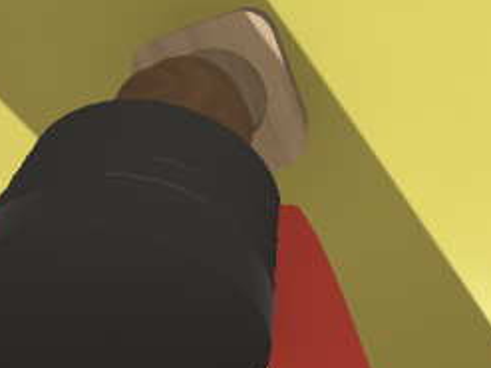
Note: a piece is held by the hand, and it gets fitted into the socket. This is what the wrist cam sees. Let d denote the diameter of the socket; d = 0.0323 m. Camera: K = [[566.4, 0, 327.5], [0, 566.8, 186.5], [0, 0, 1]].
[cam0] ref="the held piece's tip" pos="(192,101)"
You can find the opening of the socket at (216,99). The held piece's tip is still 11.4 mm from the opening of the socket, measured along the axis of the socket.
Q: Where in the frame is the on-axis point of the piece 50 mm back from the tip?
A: (155,212)

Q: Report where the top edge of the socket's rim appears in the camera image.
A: (213,47)

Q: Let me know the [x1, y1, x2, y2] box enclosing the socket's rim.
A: [165, 48, 267, 147]

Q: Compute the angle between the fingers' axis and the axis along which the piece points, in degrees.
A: 12°

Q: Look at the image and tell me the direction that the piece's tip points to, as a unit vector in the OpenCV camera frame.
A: [-0.02, -0.63, 0.78]

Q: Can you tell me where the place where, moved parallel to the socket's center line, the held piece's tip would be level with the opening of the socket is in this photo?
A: (198,93)

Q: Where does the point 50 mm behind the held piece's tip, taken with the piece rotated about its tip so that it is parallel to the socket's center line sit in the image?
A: (149,148)

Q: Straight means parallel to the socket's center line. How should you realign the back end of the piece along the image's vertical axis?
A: Tilt it up

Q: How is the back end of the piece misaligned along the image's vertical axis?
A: Tilted down
